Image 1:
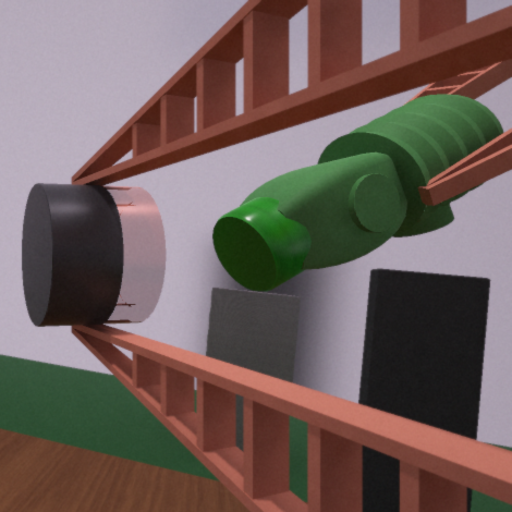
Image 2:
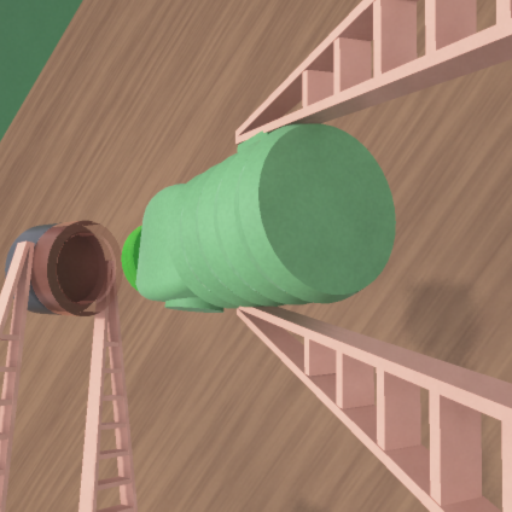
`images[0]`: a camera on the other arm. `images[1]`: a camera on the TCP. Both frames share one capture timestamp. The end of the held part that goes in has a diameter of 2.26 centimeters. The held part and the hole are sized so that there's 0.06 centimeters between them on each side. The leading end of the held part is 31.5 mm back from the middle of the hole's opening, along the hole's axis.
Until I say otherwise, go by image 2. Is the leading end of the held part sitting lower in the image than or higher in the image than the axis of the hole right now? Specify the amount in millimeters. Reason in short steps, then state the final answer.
Tip at [156, 259], hole at [87, 268]
Gap along the axis ≈ 31.5 mm
Pushed straight in, it lands at [88, 262]
Its miss has a component of 6.0 px up in the image
Scale that way ≈ 2.98 px/mm
Offset = 6.0 / 2.98 = 2.0 mm
=> higher, 2.0 mm
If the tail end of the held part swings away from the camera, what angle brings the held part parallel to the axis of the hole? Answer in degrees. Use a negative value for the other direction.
25
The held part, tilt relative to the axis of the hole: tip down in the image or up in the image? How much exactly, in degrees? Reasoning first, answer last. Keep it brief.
Tip at [156, 259]
50 mm back along its center line: [243, 233]
If it were straight, that would be at [309, 255]
The difference has a component of 21.4 px up in the image
At about 4.42 px/mm, that's 21.4 / 4.42 = 4.8 mm
Its tail end leans asin(4.8 / 50) = 6° that way, so its tip points down in the image
=> down, 6°
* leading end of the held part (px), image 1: [242, 254]
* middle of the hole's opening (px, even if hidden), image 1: [132, 254]
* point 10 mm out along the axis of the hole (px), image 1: [170, 254]
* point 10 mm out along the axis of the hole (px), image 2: [107, 267]
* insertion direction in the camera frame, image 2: [-0.79, 0.08, 0.61]
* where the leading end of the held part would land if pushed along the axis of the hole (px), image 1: [129, 254]
